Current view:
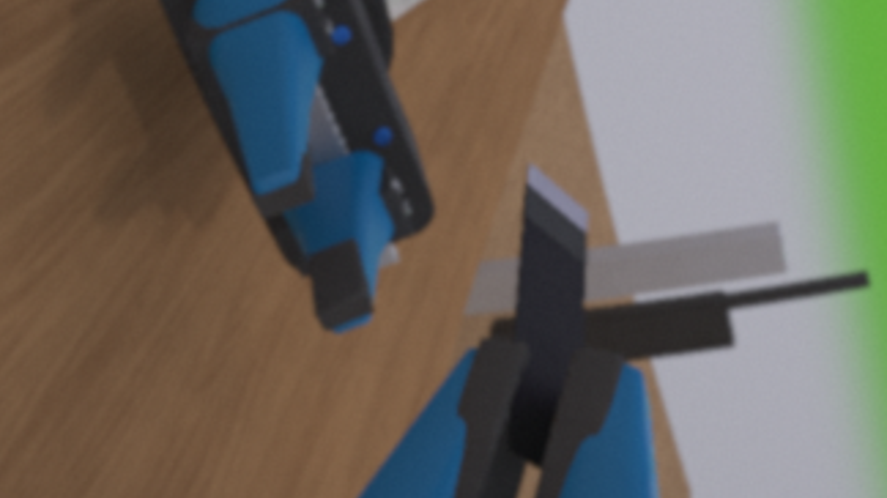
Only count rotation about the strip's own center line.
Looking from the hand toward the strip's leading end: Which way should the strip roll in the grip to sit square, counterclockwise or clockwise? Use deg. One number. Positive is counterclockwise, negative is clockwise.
-29
